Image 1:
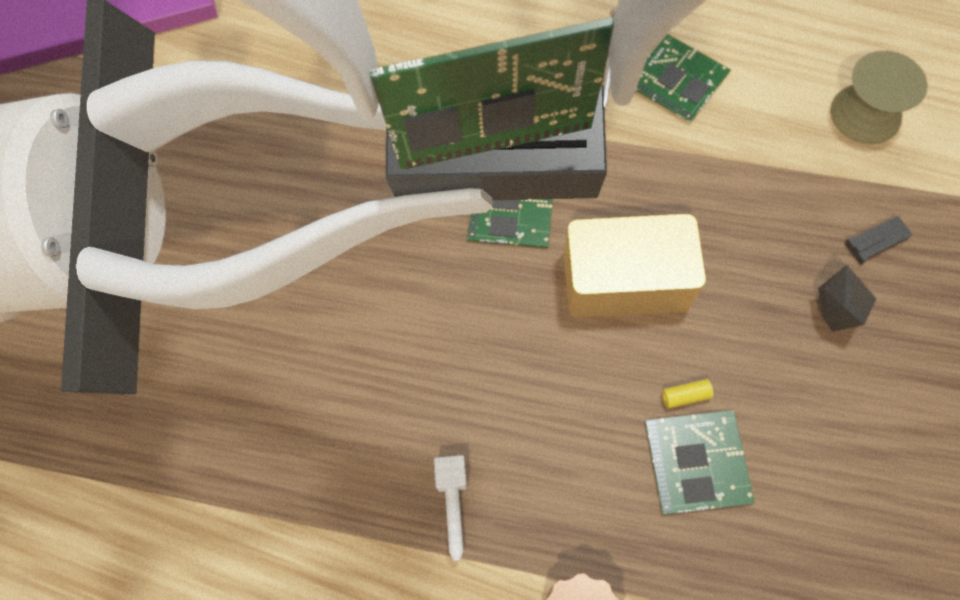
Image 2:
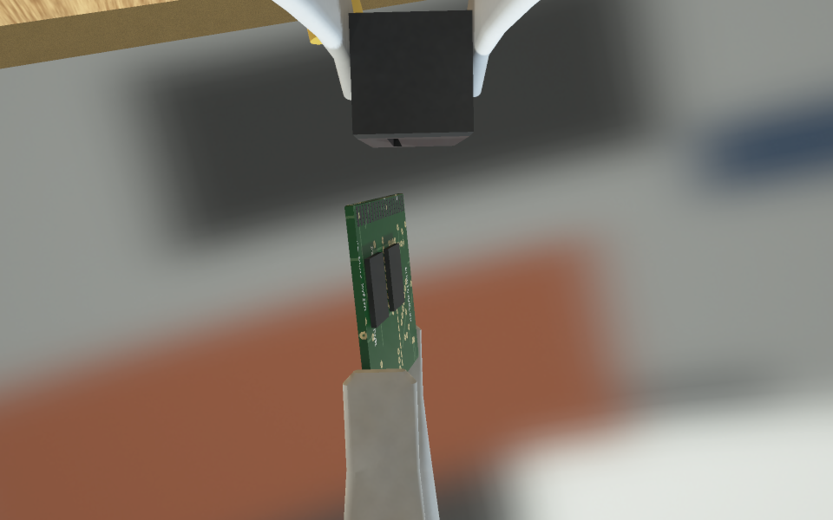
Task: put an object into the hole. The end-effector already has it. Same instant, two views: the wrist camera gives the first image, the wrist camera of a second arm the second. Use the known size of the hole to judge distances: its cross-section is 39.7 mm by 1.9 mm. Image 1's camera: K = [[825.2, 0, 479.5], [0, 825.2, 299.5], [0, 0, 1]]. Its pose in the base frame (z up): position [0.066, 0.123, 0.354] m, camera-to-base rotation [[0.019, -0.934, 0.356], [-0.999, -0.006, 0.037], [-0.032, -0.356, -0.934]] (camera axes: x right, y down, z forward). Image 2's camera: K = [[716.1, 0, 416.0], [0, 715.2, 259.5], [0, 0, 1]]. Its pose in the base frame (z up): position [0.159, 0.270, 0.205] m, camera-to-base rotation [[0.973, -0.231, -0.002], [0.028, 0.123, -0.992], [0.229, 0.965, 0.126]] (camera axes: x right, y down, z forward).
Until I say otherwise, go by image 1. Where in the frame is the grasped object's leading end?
(495, 146)

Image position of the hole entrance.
(494, 145)

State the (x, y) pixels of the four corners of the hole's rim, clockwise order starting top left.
(403, 143), (586, 139), (587, 147), (403, 152)

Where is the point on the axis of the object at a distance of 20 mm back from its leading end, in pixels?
(494, 100)

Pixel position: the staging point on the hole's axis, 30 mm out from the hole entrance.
(491, 89)

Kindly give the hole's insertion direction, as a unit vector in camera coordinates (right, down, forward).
[0.04, 0.16, 0.99]

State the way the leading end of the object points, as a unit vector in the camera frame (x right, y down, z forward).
[0.03, 0.23, 0.97]

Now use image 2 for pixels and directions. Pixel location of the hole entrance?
(395, 143)

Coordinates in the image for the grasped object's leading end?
(377, 198)

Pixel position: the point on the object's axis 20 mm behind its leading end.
(387, 296)

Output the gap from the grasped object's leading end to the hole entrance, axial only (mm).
10.8 mm

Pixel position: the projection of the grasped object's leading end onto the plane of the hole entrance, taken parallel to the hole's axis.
(375, 143)

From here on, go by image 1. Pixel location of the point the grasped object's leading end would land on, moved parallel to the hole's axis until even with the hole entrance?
(496, 163)

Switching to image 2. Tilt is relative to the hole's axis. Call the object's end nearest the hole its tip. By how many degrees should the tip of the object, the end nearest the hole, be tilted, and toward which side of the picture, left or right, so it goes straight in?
4° to the right

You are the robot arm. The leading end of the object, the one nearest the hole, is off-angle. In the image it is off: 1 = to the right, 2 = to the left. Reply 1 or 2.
2

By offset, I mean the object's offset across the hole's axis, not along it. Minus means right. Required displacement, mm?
-3.9 mm

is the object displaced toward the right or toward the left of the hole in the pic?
toward the left

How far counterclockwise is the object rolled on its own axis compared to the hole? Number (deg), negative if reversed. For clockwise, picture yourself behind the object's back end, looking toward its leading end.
+12

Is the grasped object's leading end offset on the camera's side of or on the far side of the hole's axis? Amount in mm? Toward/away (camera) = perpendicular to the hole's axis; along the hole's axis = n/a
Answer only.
Far side, 0.5 mm

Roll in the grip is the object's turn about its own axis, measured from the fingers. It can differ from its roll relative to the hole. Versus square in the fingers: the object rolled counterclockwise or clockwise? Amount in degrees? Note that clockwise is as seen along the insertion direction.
Counterclockwise, 10 degrees
